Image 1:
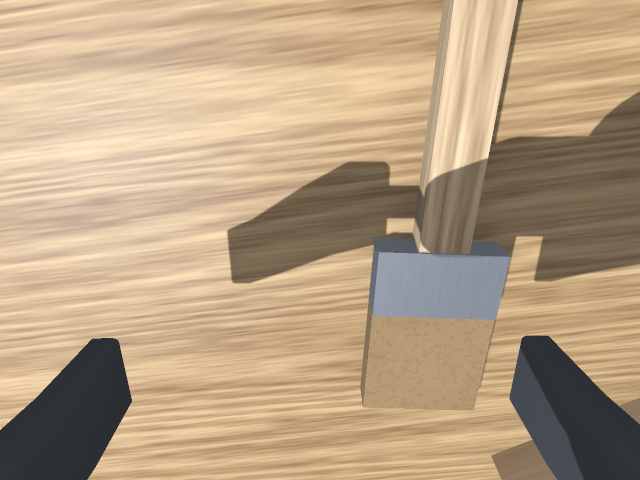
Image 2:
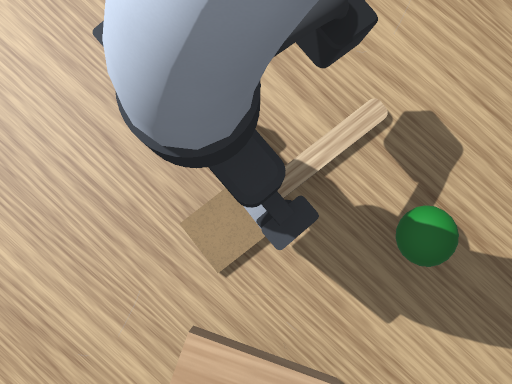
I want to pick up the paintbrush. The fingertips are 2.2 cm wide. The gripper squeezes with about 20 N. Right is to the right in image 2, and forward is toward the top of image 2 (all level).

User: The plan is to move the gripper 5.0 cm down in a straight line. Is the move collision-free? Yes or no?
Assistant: No
